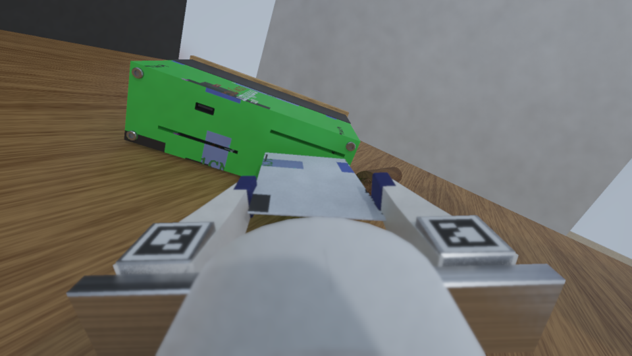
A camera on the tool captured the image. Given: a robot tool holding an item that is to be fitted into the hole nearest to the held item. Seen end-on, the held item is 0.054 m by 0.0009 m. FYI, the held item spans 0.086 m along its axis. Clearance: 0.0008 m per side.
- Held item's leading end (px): (305, 156)
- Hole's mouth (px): (308, 143)
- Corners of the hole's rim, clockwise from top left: (270, 129), (345, 154), (343, 157), (269, 132)
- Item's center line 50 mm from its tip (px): (311, 183)
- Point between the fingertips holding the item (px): (314, 187)
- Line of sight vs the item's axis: 16°
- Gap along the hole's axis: 12 mm
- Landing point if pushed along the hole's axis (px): (306, 151)
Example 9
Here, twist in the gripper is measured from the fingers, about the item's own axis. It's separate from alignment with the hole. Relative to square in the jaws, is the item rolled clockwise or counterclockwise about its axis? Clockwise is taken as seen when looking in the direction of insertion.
Clockwise
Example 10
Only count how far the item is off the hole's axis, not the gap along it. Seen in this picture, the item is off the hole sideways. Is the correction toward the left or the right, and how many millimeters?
Toward the right, 1 mm
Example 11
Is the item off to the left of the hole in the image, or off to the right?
It's off to the left.
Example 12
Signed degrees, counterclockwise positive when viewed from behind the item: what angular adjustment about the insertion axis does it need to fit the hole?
-13
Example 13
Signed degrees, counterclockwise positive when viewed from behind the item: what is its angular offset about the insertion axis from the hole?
+13
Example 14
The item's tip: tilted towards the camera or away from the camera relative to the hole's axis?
Away
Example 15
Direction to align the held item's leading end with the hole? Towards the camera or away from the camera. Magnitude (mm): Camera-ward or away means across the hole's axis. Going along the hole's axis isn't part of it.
Towards, 5 mm
